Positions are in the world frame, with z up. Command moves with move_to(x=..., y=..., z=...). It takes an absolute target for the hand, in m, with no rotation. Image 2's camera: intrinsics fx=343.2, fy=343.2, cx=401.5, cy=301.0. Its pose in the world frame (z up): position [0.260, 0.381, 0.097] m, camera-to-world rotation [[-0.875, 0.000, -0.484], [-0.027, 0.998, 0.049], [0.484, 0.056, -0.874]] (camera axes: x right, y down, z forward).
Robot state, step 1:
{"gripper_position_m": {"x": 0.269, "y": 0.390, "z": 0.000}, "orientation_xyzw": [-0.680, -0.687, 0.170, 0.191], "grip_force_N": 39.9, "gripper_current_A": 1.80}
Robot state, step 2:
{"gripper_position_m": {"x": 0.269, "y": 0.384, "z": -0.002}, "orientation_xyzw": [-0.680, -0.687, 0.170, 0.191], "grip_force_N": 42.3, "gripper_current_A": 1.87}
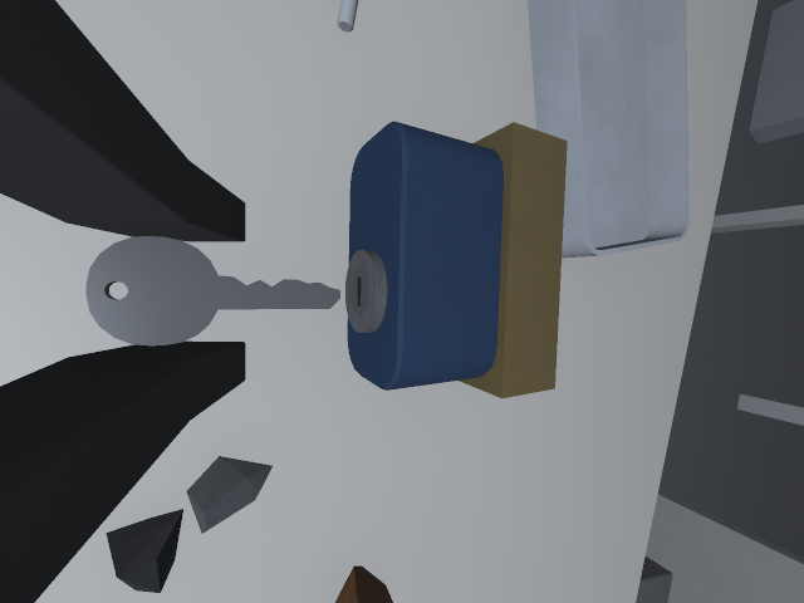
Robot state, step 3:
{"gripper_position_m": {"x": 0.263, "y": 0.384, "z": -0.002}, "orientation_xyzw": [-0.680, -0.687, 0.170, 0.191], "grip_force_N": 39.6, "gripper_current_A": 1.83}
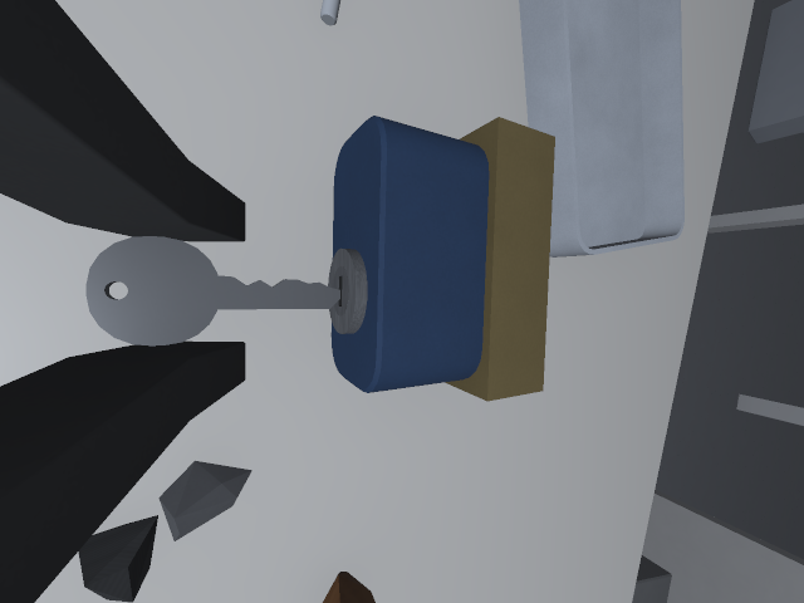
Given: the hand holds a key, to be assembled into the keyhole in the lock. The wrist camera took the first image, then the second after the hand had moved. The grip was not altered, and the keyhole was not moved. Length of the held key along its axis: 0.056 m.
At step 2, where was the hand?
{"x": 0.269, "y": 0.384, "z": -0.002}

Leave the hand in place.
move_to(x=0.263, y=0.384, z=-0.002)
